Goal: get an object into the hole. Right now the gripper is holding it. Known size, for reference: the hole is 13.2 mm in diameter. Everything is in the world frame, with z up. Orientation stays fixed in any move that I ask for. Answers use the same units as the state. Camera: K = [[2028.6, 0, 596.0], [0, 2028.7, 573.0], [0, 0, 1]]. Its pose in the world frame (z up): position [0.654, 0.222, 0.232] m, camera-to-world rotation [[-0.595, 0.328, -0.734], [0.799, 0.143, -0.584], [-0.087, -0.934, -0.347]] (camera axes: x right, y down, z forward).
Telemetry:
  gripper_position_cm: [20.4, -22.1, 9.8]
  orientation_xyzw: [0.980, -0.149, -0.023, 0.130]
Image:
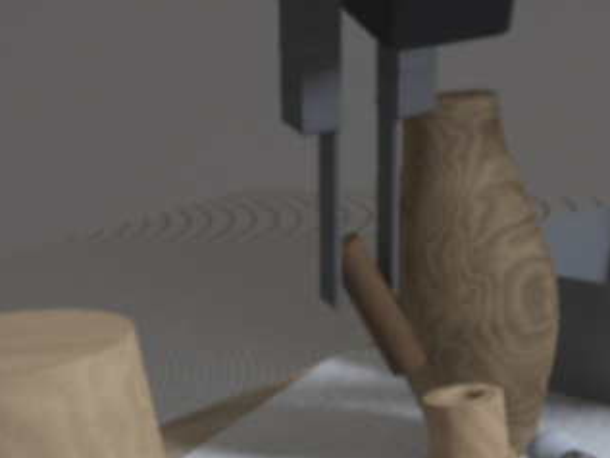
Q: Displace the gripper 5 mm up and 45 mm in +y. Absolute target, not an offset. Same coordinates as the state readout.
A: [20.4, -17.6, 10.3]
